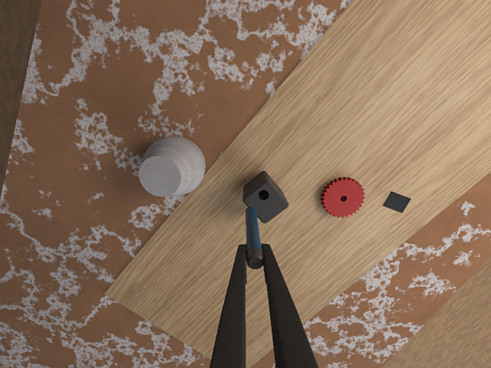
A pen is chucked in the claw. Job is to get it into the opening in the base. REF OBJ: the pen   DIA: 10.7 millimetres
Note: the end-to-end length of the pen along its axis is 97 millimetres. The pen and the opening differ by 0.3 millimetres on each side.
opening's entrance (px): x=263, y=195
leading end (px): x=250, y=205
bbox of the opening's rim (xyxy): [258, 190, 269, 200]
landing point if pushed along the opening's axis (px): x=250, y=204
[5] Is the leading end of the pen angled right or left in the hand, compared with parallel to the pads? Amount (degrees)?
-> left, 1°
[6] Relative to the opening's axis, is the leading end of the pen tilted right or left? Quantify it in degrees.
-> left, 1°
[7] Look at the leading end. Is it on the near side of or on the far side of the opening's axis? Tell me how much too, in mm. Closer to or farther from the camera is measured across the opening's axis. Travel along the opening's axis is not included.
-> far side, 8.8 mm
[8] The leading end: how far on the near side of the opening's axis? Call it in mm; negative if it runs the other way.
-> -8.8
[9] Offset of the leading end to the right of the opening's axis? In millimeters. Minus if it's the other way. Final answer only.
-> -15.4
